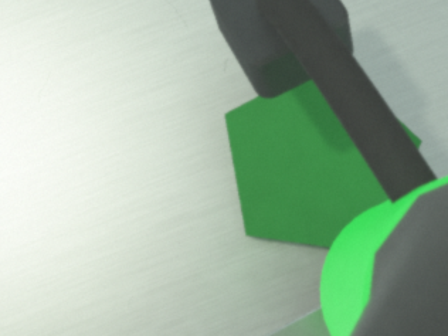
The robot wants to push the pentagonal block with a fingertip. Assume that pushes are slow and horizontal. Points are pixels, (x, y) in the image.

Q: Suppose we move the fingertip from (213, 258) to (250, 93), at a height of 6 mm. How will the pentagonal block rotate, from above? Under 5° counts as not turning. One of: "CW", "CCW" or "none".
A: CW
